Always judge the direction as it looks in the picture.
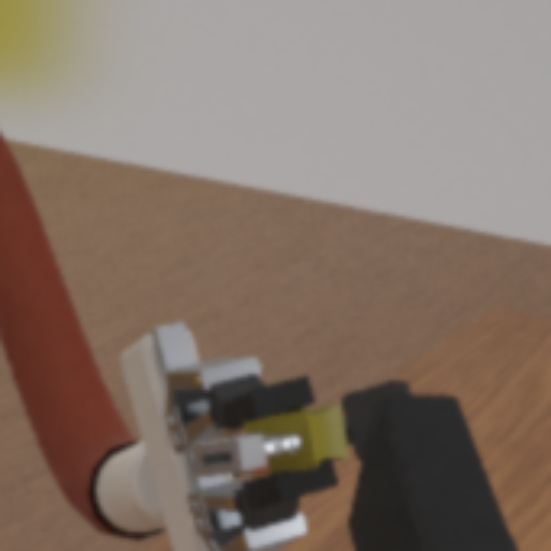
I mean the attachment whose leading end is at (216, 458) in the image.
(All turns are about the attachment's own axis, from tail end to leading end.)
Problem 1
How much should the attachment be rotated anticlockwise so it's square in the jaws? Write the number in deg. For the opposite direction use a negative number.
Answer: 7
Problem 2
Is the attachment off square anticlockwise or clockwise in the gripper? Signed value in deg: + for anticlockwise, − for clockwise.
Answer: -7
